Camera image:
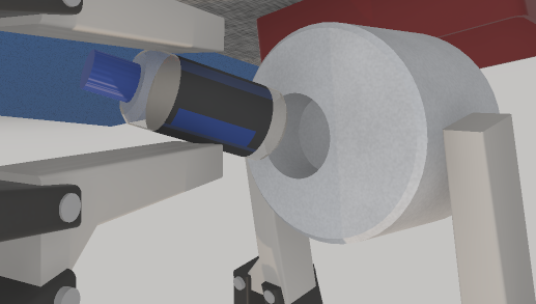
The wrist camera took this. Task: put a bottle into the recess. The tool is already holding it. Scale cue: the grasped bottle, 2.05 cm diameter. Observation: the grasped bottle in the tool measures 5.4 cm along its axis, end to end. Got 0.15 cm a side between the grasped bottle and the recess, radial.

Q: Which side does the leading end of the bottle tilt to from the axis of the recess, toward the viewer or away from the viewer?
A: Toward
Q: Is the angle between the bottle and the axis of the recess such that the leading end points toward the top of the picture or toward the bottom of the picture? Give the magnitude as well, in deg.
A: Down, 17°
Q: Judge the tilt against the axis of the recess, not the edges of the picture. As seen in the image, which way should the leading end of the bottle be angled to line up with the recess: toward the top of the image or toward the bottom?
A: top
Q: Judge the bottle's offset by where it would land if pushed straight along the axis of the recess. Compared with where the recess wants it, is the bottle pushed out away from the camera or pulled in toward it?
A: Pushed out
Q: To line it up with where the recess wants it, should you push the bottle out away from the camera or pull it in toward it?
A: Pull in
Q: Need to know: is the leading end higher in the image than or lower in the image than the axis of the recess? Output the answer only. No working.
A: Higher
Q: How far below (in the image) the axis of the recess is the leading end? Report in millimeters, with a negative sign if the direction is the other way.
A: -3.0
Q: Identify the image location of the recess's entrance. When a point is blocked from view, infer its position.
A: (294, 135)
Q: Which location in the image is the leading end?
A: (269, 126)
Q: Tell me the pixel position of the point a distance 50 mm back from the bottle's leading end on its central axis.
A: (101, 73)
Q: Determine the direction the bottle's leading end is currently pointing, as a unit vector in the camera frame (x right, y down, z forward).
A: [0.89, 0.28, 0.36]
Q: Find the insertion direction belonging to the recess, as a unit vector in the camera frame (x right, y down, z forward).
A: [0.80, 0.00, 0.59]
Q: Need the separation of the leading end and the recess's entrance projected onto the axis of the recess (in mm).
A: 3.2 mm
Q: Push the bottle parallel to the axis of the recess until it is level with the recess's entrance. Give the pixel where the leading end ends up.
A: (277, 125)
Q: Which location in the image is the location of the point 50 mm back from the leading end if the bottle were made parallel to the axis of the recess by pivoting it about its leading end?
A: (114, 133)
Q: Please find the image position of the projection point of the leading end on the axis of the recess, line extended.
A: (286, 136)
